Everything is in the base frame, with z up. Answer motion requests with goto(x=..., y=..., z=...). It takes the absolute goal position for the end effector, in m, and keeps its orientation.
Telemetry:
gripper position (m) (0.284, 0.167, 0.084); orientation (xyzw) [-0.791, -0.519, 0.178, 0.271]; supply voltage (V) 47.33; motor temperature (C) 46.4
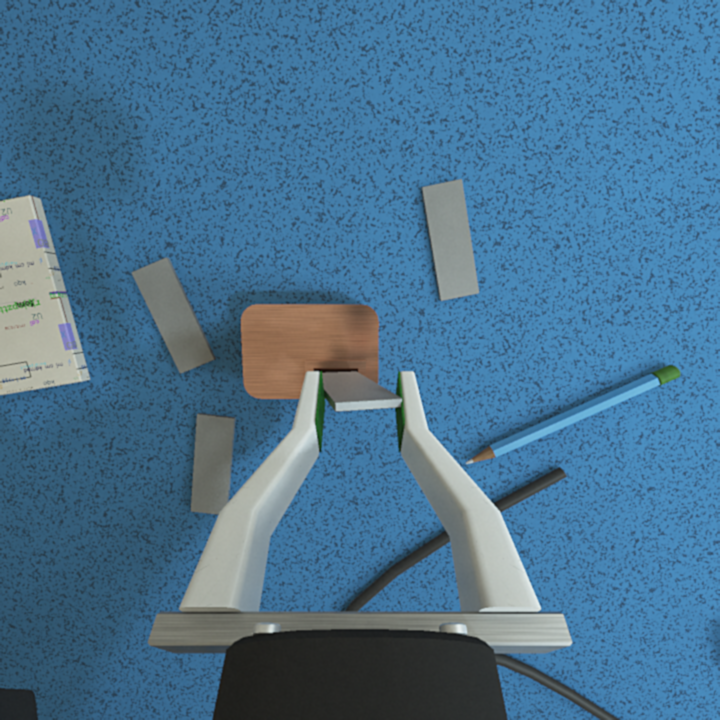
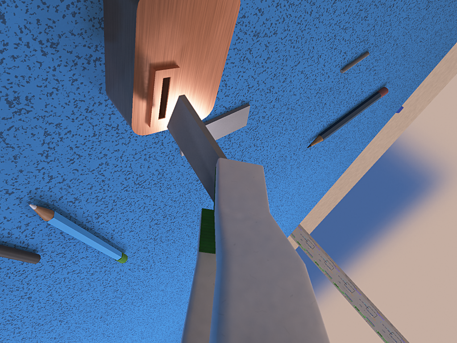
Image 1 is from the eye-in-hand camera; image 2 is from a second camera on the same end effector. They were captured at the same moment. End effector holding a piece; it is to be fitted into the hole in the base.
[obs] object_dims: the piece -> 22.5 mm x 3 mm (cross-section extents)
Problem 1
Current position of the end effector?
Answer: (0.284, 0.167, 0.084)

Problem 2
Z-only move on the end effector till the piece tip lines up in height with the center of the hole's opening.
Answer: goto(x=0.284, y=0.167, z=0.074)
